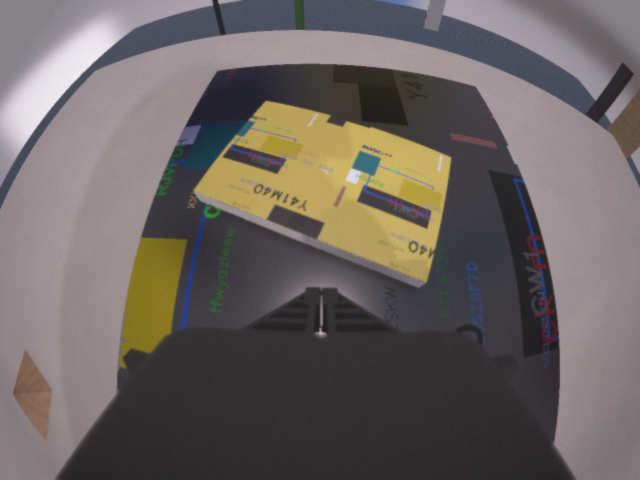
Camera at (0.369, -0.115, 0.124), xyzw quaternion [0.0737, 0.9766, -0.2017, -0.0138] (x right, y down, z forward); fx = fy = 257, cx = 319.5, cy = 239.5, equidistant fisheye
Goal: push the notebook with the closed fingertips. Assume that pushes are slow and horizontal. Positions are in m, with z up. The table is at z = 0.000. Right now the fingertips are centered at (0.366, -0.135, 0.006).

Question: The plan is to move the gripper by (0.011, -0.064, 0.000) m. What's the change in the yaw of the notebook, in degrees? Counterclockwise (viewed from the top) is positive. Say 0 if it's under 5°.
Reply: -19
